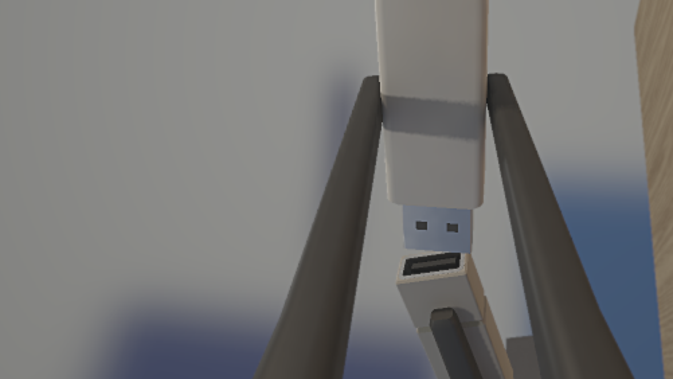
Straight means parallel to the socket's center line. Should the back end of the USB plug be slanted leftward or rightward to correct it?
It should be slanted leftward.

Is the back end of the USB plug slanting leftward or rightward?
It slants rightward.

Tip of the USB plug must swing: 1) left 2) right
2

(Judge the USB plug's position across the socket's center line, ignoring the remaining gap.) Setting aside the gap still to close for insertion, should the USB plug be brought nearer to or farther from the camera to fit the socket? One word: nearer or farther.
farther

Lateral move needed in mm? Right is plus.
-2.6 mm

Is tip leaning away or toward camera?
away

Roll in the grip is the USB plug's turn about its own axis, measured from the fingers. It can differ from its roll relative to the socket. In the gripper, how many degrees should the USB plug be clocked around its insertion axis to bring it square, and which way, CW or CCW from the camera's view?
8° CCW

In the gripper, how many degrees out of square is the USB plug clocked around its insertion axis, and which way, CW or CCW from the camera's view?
8° CW
